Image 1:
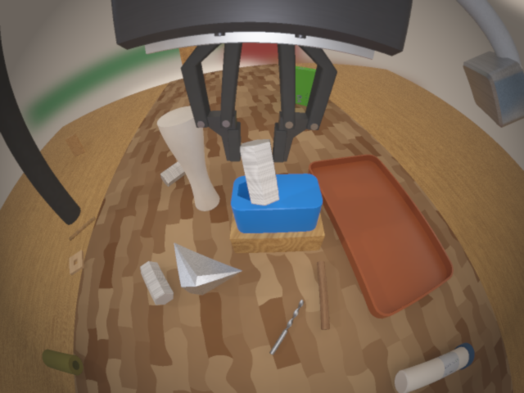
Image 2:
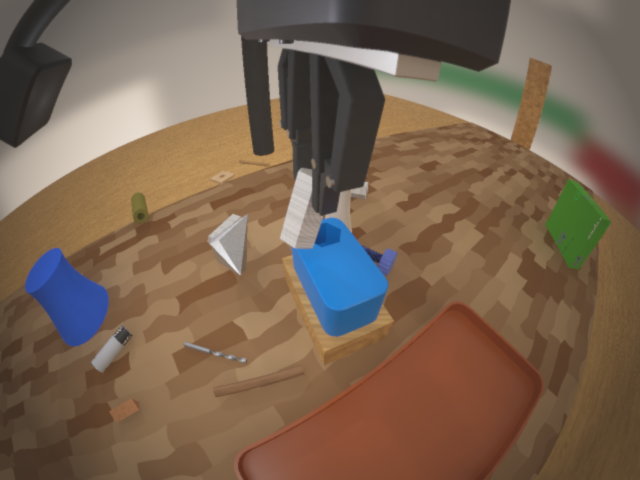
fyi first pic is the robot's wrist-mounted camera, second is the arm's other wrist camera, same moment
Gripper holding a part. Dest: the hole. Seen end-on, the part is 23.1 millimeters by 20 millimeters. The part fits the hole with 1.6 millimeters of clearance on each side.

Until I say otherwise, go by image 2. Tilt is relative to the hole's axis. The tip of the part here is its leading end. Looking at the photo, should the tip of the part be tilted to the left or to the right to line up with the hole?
To the right.
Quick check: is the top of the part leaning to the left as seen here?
No.
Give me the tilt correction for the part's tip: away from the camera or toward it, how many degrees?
Away from the camera, 14.9°
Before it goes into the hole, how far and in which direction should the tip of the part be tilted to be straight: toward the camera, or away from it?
14.9° away from the camera
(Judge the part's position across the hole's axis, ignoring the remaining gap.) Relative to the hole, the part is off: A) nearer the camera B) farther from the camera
A
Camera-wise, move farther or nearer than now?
Farther
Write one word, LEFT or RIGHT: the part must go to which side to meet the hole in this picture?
RIGHT
